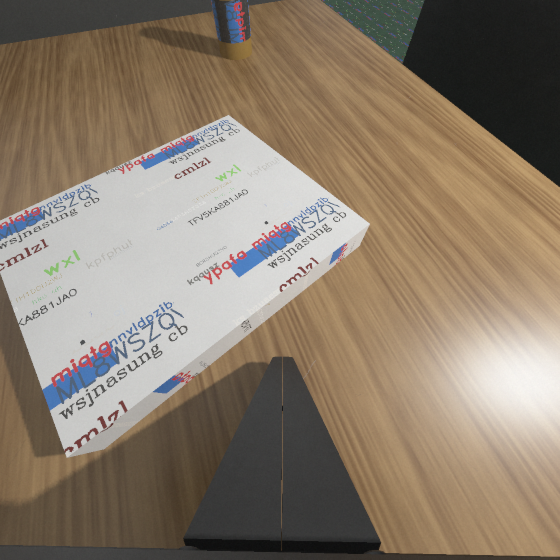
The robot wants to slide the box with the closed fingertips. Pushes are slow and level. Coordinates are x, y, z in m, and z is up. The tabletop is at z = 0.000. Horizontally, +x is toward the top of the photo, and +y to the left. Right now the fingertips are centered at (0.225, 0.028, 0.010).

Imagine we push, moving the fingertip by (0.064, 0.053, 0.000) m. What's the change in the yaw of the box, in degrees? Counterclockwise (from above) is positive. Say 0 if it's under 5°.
0
